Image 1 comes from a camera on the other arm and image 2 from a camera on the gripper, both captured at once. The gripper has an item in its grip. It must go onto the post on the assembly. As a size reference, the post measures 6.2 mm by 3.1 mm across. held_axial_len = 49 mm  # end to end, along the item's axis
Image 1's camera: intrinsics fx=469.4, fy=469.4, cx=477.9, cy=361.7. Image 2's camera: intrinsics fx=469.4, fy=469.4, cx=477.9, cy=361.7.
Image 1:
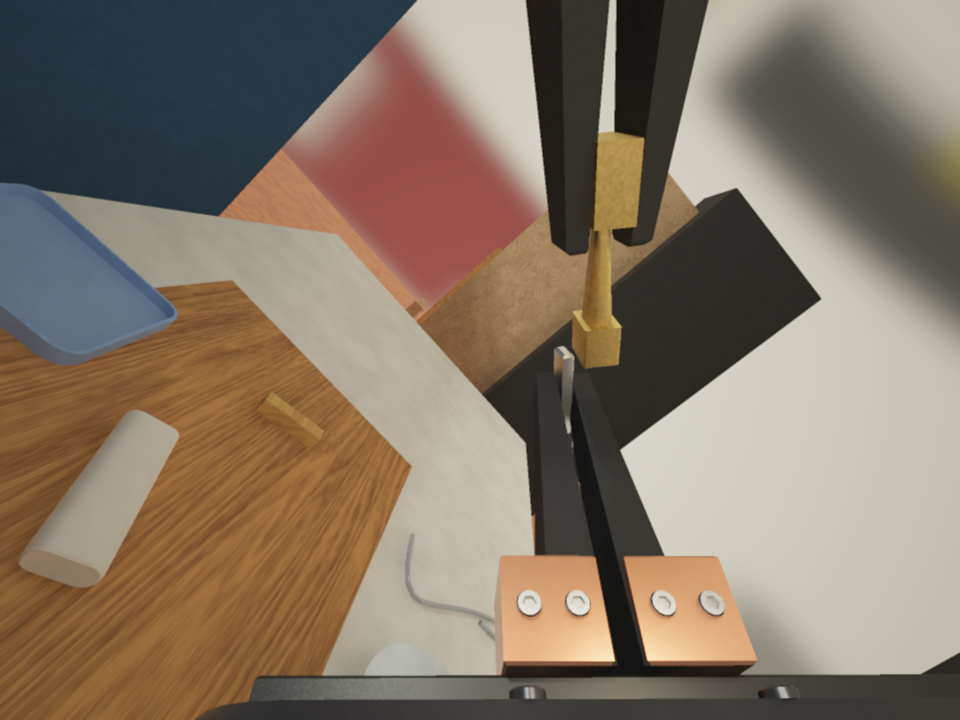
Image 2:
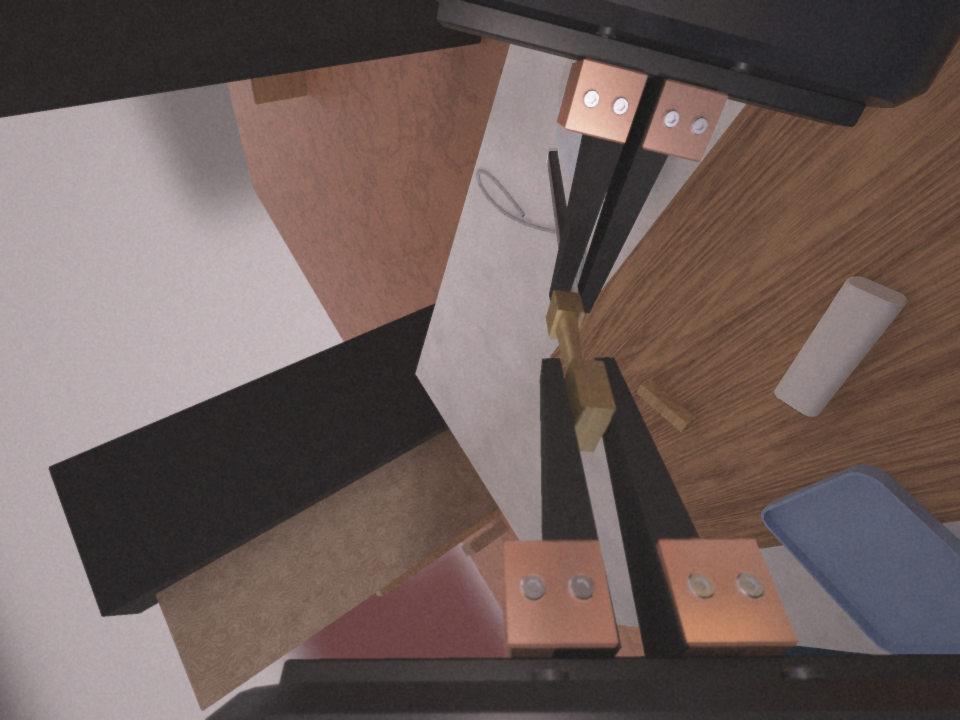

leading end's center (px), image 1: (594,355)
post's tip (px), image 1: (564,350)
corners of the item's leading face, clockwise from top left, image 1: (571,346), (603,343), (619,365), (583,369)
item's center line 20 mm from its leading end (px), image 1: (598,279)
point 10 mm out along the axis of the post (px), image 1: (565,314)
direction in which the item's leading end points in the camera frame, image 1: [0.08, 0.86, 0.50]
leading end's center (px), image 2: (562,305)
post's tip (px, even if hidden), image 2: (576,319)
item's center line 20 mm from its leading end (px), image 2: (571,348)
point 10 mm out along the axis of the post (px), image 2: (579,340)
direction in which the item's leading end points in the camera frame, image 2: [0.00, -0.71, 0.70]
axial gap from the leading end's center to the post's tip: 1 mm
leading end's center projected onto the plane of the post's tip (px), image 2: (562,304)
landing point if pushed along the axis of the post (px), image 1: (594,357)
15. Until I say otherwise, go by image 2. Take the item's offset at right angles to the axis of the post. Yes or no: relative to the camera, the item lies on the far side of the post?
No
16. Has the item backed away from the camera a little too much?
No
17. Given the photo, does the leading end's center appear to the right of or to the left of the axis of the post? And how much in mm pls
left, 4 mm
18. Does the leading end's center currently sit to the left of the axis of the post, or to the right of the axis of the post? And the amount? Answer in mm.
left, 4 mm
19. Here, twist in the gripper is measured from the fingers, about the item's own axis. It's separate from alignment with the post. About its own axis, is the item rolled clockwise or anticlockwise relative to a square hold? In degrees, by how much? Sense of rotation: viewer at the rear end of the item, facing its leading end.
clockwise, 8.4°
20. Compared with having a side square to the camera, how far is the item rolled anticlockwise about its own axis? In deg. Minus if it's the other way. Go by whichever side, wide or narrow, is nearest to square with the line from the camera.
-23.1
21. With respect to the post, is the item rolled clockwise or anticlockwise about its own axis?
clockwise
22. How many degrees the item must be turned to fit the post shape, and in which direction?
8.4° counterclockwise
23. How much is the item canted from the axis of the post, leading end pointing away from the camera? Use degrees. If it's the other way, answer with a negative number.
2.5
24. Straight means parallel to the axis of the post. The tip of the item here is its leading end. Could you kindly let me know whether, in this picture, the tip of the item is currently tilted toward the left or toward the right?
The tip is tilted toward the left.
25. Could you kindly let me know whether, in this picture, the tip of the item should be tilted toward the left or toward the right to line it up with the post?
The tip should be tilted toward the right.
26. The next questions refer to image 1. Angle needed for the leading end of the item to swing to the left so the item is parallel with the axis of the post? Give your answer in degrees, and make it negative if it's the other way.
0.8
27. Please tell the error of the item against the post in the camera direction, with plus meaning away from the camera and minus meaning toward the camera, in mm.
-4 mm
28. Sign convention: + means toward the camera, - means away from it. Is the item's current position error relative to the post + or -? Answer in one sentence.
The error is +.
